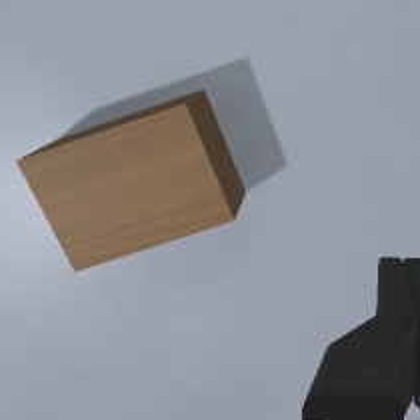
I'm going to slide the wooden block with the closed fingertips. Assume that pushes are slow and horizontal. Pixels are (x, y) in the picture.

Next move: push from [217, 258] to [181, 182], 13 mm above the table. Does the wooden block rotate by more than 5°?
Yes.
